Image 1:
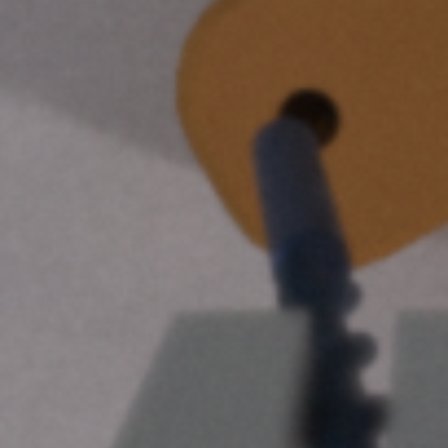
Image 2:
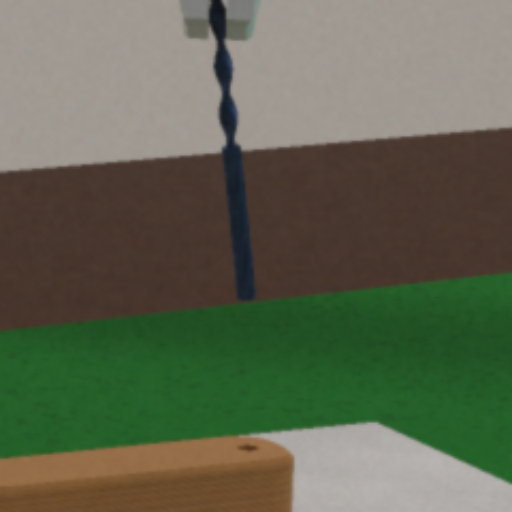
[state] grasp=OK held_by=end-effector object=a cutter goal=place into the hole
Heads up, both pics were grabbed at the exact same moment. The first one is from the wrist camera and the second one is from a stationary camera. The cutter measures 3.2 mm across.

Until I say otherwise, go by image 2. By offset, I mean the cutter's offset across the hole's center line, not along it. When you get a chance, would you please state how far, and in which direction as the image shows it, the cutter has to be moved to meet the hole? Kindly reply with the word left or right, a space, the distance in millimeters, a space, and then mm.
right 1.0 mm
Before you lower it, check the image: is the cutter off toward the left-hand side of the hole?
Yes
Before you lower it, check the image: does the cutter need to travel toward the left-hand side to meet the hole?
No
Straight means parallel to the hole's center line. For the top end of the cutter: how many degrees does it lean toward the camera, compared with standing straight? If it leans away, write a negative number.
-2°
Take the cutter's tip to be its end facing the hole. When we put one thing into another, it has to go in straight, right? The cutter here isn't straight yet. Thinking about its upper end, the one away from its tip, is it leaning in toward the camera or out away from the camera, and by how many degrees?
Out away from the camera, 2 degrees.
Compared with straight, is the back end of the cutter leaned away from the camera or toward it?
Away from the camera
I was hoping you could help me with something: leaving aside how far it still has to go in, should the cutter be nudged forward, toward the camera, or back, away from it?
back
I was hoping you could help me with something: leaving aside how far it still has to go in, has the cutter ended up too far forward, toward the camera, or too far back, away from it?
forward
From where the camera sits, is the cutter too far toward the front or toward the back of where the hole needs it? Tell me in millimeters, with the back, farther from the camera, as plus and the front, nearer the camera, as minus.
-2.2 mm
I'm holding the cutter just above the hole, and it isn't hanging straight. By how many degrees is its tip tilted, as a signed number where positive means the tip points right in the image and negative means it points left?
8°
